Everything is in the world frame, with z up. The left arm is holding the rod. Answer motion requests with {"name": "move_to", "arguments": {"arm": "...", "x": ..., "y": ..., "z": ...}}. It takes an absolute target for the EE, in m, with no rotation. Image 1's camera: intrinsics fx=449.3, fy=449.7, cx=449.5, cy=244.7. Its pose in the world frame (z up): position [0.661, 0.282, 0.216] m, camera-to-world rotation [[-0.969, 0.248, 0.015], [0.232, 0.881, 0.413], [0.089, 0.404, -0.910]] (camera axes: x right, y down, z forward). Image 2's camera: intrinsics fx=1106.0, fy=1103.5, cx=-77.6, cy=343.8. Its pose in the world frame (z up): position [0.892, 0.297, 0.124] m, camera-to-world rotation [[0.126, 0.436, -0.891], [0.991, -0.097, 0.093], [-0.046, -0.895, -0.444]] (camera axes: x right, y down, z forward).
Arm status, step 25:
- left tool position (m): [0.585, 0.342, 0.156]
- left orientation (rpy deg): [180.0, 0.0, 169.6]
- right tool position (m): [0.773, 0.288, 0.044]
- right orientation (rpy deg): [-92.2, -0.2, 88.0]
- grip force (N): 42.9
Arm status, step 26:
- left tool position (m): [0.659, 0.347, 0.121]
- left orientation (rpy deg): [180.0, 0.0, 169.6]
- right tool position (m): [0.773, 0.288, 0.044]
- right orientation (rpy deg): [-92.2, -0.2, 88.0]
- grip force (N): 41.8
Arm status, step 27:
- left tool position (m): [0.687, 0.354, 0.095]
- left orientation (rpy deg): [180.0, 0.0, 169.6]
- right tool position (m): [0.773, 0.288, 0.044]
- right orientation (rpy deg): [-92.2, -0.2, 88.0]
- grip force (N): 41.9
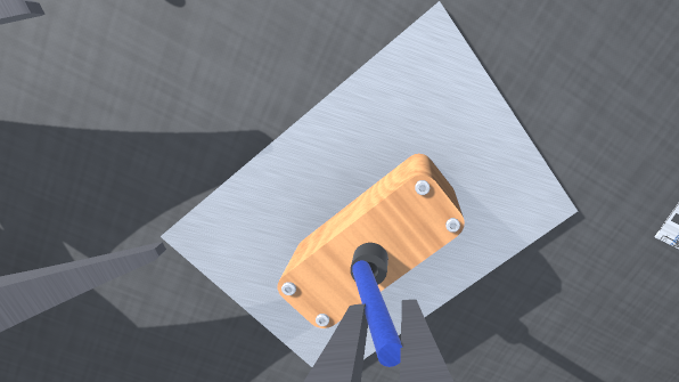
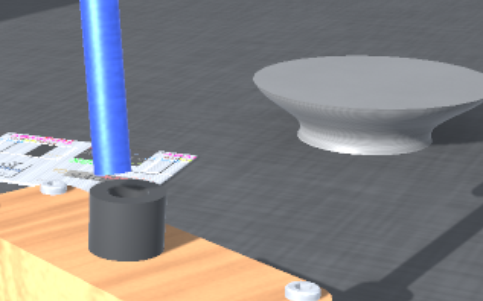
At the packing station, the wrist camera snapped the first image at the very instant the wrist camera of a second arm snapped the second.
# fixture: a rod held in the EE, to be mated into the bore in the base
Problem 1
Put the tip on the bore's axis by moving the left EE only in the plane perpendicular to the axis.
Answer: {"name": "move_to", "arguments": {"arm": "left", "x": 0.686, "y": 0.358, "z": 0.095}}
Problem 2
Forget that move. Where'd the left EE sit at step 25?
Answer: [0.585, 0.342, 0.156]
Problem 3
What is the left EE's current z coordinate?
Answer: 0.095 m
